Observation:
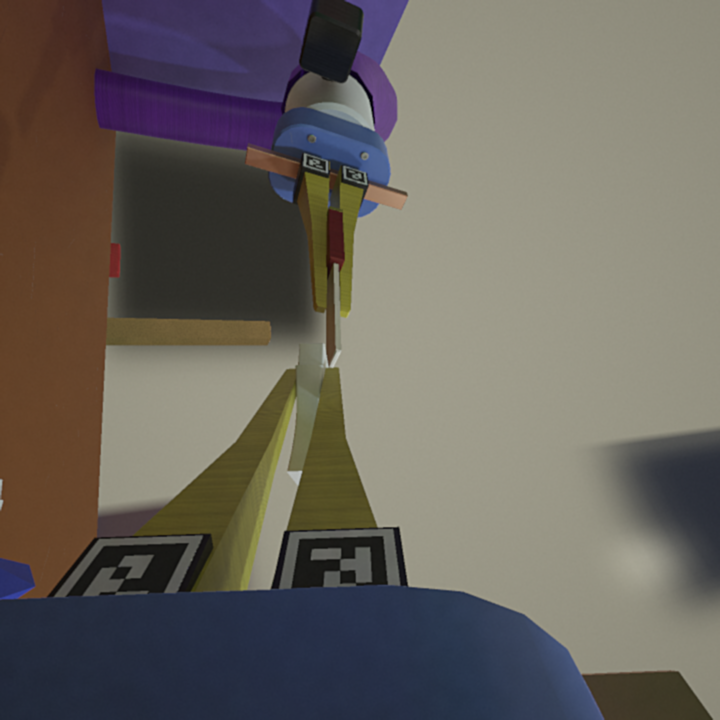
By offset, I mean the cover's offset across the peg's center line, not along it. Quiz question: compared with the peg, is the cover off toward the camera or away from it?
Toward it
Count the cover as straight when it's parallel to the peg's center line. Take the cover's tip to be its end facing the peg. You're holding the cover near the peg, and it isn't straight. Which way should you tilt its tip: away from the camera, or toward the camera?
away
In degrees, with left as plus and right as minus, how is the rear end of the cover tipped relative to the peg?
+2°
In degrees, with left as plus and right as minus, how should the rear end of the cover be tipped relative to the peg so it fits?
-2°
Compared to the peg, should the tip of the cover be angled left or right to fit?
Left.
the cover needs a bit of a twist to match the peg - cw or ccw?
cw
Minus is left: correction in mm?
7.6 mm
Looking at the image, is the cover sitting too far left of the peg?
Yes
